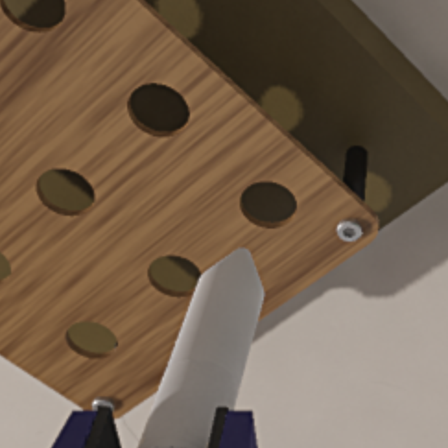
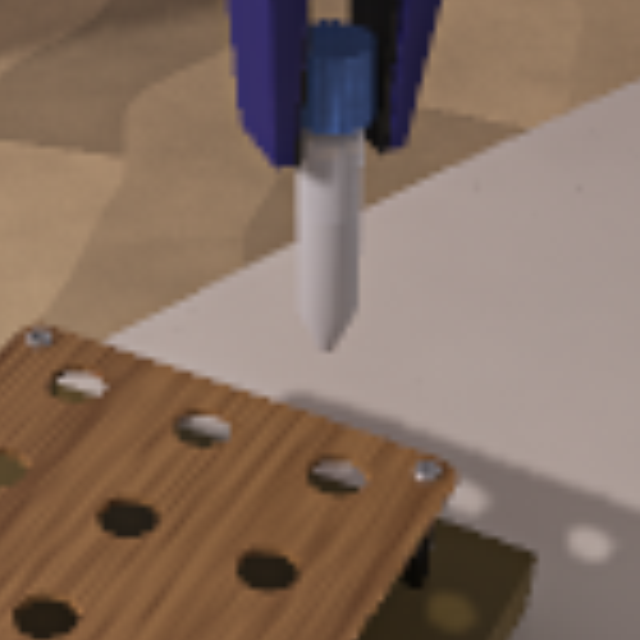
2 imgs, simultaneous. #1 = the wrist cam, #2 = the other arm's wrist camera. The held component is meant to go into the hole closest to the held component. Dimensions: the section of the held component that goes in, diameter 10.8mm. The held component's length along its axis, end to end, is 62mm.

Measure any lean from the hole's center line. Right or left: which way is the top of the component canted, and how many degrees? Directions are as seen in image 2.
Left, 2 degrees
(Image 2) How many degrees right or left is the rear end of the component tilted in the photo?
2° left.
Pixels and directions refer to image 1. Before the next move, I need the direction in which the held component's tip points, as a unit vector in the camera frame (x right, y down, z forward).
[0.05, -0.57, 0.82]
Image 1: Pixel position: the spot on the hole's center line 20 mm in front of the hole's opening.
(253, 269)
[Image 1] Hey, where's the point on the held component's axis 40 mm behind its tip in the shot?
(184, 438)
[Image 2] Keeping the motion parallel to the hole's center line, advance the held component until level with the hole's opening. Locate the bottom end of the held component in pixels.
(319, 451)
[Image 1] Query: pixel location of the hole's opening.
(268, 205)
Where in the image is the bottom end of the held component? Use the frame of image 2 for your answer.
(326, 348)
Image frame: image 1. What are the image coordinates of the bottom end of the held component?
(242, 253)
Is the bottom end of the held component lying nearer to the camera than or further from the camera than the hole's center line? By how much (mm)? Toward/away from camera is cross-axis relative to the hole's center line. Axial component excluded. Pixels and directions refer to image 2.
Further, 6.1 mm
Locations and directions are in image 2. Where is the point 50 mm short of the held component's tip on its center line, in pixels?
(330, 105)
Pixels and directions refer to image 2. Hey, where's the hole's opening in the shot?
(337, 474)
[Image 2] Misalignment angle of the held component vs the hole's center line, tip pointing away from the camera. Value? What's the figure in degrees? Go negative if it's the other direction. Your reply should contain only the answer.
1
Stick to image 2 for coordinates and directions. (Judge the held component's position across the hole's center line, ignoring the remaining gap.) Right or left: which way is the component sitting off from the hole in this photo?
left
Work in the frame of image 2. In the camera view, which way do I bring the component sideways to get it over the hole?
To the right
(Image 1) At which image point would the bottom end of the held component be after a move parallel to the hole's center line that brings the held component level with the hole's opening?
(262, 175)
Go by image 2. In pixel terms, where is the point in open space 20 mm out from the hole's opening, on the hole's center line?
(343, 390)
